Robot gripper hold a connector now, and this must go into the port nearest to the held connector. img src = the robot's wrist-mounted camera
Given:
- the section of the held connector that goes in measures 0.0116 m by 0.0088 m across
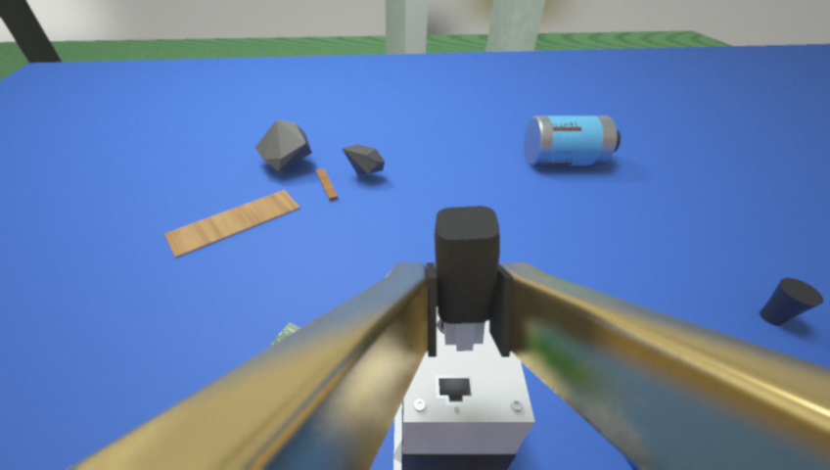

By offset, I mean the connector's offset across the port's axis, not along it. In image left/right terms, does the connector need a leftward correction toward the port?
No
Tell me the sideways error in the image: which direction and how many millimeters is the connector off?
Left, 0.9 mm
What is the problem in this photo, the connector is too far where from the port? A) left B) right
A
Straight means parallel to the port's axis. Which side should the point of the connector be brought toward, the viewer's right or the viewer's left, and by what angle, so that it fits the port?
The viewer's left, 6°
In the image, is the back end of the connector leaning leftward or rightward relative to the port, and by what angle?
Leftward, 6°
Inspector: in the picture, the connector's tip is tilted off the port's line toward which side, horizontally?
Right
